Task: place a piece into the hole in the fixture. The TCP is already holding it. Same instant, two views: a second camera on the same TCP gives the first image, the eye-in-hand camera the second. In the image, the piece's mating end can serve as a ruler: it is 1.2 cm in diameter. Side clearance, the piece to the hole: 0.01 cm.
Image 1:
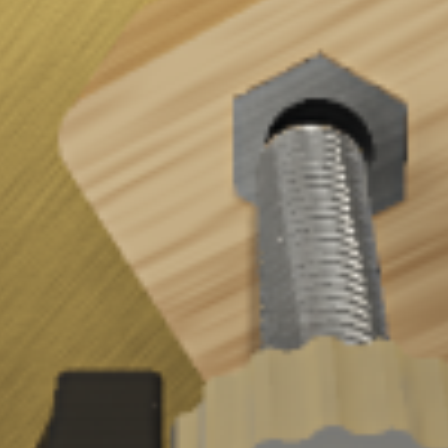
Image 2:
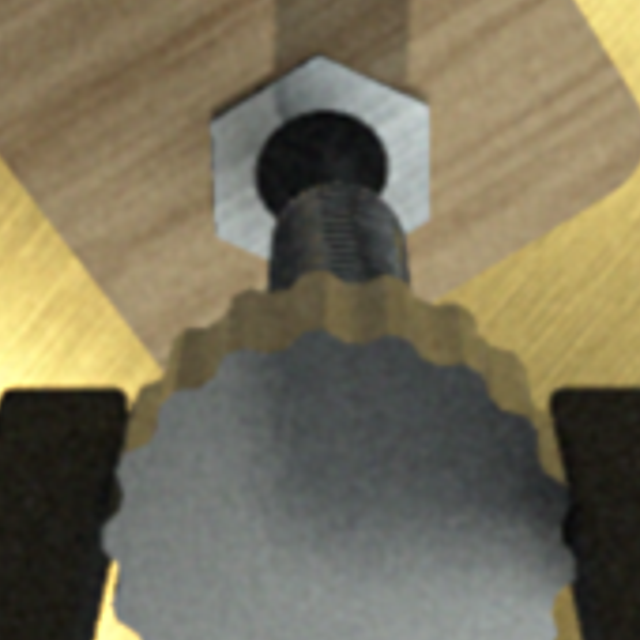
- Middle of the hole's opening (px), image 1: (319, 150)
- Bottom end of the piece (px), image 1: (310, 170)
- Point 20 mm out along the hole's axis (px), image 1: (301, 218)
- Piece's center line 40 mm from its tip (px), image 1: (330, 405)
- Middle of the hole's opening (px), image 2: (322, 172)
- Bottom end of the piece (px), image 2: (338, 247)
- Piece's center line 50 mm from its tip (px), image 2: (338, 483)
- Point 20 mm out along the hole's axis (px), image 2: (355, 275)
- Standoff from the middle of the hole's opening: 11.1 mm
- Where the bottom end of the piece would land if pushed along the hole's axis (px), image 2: (321, 191)
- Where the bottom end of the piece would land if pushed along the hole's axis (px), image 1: (319, 134)
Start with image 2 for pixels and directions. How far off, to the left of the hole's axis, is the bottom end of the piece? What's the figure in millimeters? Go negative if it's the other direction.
0.6
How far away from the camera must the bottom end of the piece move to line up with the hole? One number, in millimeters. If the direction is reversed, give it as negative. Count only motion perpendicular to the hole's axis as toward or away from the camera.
-1.8
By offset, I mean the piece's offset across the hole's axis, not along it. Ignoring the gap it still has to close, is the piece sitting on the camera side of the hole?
No
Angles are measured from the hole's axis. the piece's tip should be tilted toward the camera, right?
yes
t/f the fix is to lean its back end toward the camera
false
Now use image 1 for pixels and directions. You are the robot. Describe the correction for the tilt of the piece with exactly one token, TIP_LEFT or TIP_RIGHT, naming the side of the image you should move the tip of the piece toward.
TIP_RIGHT
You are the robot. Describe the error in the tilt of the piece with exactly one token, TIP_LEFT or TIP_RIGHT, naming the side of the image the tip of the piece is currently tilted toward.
TIP_LEFT
